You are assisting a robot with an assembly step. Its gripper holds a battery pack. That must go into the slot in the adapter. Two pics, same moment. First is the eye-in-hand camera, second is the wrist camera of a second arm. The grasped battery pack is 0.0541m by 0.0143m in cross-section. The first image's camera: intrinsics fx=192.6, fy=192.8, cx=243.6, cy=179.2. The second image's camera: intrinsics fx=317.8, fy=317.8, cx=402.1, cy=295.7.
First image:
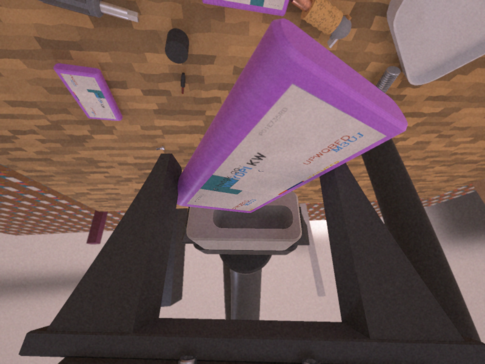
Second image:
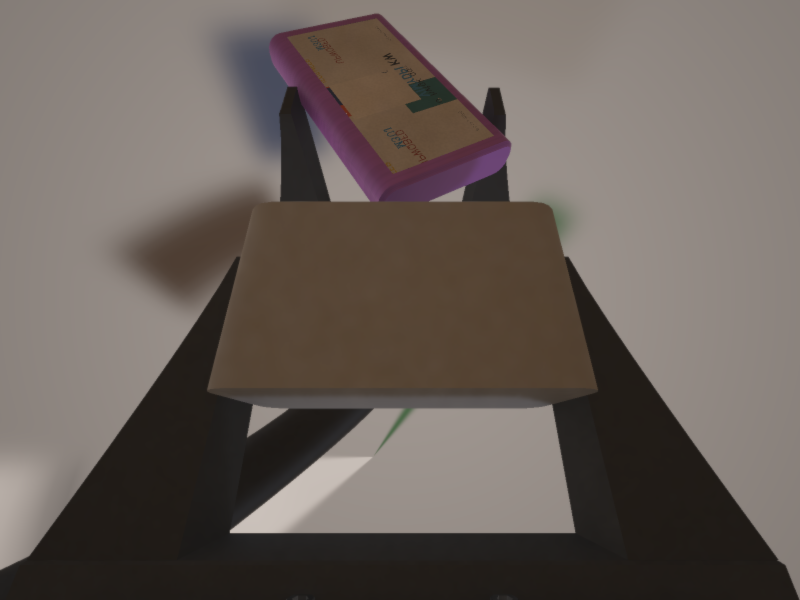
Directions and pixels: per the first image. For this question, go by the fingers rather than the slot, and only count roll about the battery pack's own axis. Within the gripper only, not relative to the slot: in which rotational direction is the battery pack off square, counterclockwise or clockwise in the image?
Counterclockwise
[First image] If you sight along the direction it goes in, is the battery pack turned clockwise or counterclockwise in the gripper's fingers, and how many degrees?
Counterclockwise, 6 degrees
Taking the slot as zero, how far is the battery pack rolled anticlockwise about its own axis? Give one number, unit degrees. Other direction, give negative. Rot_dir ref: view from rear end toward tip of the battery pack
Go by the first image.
5
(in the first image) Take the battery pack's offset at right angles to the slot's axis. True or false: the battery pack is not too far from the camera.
False
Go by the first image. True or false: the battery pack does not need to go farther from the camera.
True
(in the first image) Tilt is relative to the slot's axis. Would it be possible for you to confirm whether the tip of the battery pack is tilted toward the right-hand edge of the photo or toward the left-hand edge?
It is tilted toward the left-hand edge.
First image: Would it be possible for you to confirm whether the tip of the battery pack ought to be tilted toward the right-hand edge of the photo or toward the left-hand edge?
It ought to be tilted toward the right-hand edge.
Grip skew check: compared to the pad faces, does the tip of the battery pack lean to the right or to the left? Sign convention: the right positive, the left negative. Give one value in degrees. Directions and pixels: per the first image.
-32
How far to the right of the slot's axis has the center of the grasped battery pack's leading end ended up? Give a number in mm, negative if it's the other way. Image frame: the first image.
-21.3
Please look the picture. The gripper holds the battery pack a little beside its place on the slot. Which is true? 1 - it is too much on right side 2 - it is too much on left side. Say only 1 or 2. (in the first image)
2
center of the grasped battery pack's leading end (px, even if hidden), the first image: (217, 199)
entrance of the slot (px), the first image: (252, 216)
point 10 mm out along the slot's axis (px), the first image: (253, 212)
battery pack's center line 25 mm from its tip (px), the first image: (236, 183)
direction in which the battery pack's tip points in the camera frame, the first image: [-0.51, 0.41, 0.76]
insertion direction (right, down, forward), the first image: [0.02, 0.46, 0.89]
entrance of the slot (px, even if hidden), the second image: (382, 245)
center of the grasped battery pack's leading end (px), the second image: (450, 181)
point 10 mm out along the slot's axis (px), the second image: (383, 220)
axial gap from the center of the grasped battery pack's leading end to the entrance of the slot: 23.3 mm
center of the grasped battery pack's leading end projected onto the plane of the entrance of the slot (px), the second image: (455, 238)
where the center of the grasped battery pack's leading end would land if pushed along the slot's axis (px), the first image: (221, 211)
